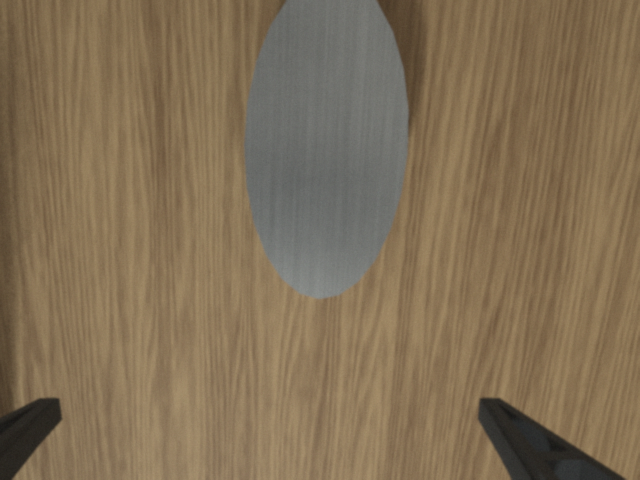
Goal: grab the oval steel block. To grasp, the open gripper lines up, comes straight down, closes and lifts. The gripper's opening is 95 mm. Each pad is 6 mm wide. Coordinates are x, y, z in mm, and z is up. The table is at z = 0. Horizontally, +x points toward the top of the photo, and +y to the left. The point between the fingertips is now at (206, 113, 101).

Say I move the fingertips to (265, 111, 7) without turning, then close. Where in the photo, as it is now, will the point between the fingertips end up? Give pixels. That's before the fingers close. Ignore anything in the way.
(296, 142)

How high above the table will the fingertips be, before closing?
7 mm

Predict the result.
It's held firmly, and lifts cleanly.

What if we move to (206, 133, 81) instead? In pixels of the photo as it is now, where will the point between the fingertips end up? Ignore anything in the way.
(207, 366)

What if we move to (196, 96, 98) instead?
(347, 439)

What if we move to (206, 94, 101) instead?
(357, 408)

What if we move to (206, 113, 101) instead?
(272, 408)

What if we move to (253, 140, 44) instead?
(204, 179)

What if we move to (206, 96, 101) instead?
(349, 407)

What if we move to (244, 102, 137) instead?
(322, 309)

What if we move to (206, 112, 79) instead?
(282, 361)
